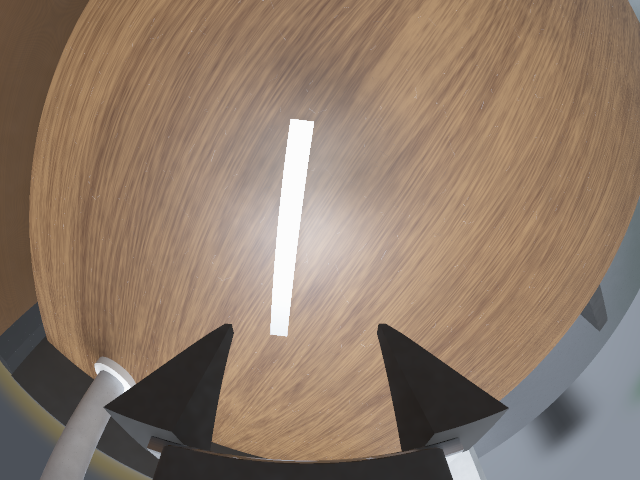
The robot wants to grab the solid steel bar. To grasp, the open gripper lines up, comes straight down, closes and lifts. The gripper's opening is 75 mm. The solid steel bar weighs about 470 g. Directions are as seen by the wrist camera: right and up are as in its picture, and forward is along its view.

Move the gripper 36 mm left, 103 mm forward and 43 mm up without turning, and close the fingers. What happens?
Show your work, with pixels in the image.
Open fingertips: (232, 243) and (313, 243)
Their height above the table: 6 mm
Way in: clear.
The fingers overlap it by 10 mm from their tips.
Width at the pads: 18 mm
Once gripped, the pads press on it about 5° from head-on.
Weight: about 470 g
Center of mass: (287, 242), 2 mm horizontally from the middle of where it's gripped
The pads can hold that.
Answer: It's held firmly, and lifts cleanly.

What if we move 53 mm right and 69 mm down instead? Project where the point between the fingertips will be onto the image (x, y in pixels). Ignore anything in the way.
(393, 425)

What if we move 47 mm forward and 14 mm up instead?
(308, 286)
